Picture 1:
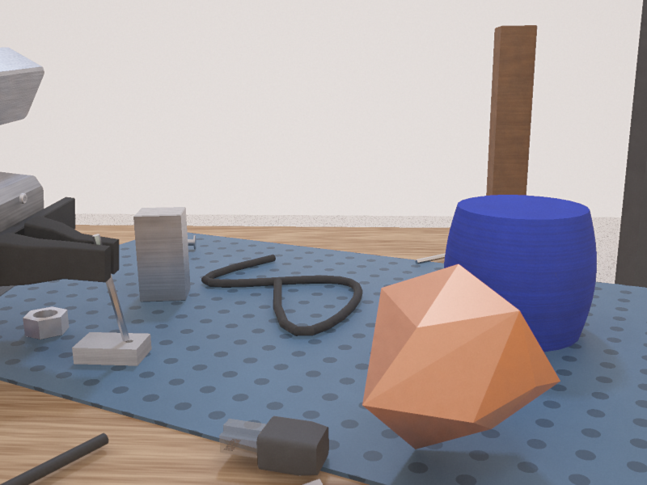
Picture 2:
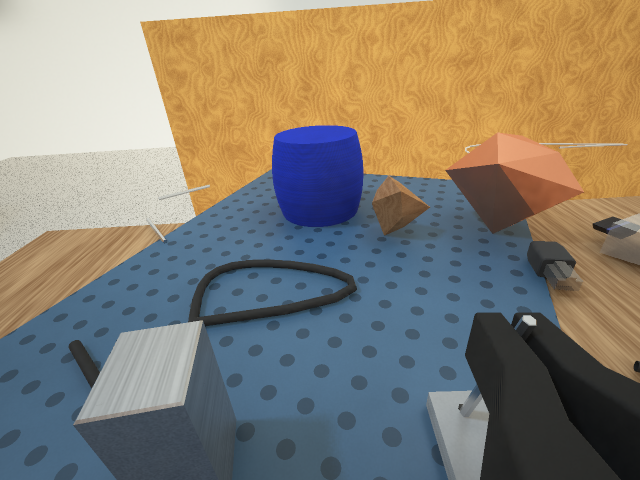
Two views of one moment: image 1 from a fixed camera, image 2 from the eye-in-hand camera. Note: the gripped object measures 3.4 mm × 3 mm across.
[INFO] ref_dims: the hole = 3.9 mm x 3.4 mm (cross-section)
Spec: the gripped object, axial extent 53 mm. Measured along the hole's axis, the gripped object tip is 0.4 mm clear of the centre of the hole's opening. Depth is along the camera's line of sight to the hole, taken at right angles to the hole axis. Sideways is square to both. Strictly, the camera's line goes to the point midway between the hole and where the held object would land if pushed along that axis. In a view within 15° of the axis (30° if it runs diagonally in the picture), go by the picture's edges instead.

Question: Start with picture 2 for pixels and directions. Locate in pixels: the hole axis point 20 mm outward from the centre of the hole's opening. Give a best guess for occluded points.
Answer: (474, 371)
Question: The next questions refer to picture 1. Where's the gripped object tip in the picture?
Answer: (126, 340)
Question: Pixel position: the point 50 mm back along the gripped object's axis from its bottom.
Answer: (97, 241)
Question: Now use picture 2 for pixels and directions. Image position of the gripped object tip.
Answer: (464, 412)
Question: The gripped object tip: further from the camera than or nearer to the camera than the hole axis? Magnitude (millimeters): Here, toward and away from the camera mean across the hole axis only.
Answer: Nearer, 2 mm
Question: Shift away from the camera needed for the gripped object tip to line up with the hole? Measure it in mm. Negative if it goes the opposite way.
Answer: 2
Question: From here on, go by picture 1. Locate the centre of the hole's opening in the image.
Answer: (129, 341)
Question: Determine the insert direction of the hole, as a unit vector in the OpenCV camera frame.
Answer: [0.01, 0.97, 0.25]
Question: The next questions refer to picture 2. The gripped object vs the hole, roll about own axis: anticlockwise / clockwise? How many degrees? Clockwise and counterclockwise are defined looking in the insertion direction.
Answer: Can't tell exactly from this view: somewhere between 7° clockwise and 22° anticlockwise. A closer look or another angle would help.
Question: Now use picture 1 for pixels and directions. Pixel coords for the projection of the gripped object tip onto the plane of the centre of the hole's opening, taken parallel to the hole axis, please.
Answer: (126, 340)
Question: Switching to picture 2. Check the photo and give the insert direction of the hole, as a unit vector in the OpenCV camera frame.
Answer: [0.06, 0.86, 0.50]
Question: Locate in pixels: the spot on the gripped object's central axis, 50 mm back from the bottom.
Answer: (524, 327)
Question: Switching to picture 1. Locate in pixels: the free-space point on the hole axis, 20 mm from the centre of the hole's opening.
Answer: (126, 301)
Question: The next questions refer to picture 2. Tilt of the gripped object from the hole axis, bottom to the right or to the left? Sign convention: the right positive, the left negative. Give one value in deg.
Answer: -8
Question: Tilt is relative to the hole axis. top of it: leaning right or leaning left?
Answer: right
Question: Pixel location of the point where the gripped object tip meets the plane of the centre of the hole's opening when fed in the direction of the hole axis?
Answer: (464, 413)
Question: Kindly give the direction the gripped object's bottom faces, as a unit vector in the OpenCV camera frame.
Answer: [0.00, 0.77, 0.64]
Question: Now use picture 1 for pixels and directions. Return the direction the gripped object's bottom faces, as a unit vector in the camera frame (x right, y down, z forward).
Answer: [0.18, 0.94, 0.28]
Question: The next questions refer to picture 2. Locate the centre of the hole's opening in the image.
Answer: (463, 408)
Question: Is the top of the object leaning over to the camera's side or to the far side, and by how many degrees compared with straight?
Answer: To the camera's side, 6 degrees.
